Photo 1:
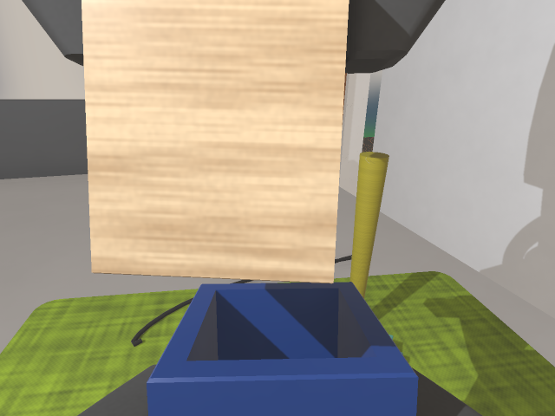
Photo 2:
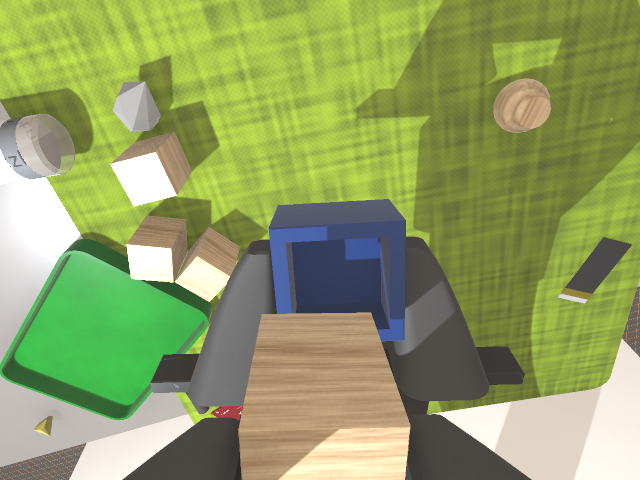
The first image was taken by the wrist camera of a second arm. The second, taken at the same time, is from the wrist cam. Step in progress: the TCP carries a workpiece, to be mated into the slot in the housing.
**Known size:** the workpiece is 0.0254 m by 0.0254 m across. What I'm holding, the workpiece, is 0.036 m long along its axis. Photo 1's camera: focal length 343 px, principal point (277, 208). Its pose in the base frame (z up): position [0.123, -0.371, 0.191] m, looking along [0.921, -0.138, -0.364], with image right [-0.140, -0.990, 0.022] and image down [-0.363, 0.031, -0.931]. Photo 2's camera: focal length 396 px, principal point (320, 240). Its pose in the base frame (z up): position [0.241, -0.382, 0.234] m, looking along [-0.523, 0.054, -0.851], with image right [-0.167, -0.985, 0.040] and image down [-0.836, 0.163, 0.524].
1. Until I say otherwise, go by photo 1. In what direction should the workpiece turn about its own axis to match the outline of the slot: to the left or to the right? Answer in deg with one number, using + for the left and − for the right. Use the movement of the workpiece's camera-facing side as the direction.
-4
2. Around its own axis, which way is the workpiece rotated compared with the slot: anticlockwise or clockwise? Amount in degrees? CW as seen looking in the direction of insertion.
Clockwise, 4°
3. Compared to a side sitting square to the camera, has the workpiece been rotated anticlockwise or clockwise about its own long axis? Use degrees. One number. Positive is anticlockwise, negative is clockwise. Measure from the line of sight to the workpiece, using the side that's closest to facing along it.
-9
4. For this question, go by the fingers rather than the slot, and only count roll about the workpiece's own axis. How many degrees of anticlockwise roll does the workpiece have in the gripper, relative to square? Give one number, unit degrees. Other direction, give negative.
-1
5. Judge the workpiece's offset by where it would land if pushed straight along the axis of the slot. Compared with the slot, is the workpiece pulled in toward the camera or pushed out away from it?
Pulled in
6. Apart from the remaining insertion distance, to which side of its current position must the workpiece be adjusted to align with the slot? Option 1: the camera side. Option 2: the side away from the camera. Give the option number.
2
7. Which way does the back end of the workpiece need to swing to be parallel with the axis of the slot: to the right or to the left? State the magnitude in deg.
Left, 2°
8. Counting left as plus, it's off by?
7.4 mm
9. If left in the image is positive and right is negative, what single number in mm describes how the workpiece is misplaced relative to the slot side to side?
+7.4 mm
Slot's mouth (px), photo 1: (279, 316)
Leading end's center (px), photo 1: (231, 249)
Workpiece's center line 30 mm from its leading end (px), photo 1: (235, 23)
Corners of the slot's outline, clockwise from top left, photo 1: (215, 289), (338, 287), (377, 357), (186, 360)
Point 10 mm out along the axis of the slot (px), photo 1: (279, 262)
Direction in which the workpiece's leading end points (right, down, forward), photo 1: [-0.03, 0.99, 0.13]
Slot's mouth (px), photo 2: (339, 287)
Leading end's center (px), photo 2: (316, 360)
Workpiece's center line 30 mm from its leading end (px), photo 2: (322, 464)
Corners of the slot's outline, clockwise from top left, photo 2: (285, 242), (390, 236), (390, 328), (293, 333)
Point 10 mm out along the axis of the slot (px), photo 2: (342, 304)
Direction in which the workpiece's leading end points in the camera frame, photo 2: [-0.04, -0.30, 0.95]
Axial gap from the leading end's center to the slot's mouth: 15.6 mm
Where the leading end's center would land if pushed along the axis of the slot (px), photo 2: (316, 326)
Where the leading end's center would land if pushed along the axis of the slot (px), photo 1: (234, 352)
